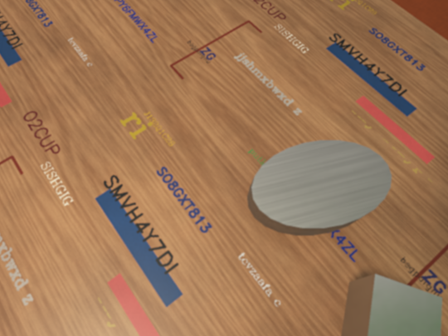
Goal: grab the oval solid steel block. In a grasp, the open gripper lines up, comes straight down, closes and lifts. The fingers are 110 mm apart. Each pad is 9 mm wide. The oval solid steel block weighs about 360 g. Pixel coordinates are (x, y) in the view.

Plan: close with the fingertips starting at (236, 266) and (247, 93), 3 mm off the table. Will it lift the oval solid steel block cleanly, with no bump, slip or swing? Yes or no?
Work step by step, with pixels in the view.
Way in: clear.
The fingers overlap it by 12 mm from their tips.
They only catch its edge, so the first finger pushes it aside.
Answer: No
